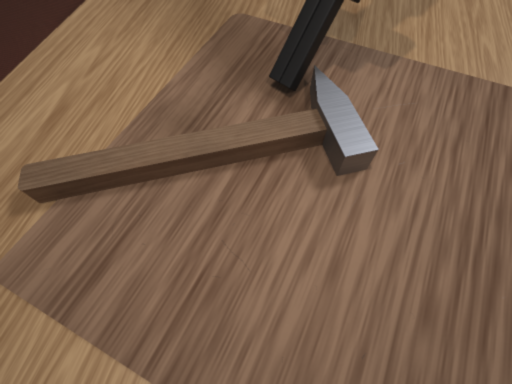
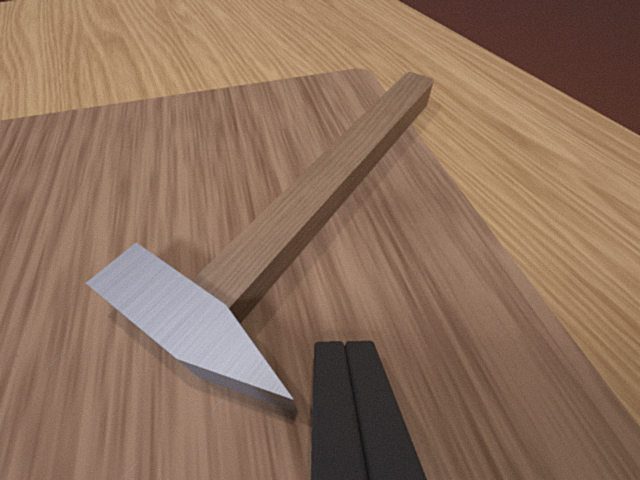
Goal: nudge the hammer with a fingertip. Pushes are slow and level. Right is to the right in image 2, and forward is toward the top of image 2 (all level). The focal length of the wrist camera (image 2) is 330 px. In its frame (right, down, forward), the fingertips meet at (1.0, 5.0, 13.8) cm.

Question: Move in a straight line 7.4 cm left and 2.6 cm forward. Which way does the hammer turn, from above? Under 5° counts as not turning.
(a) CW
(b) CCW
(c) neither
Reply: a
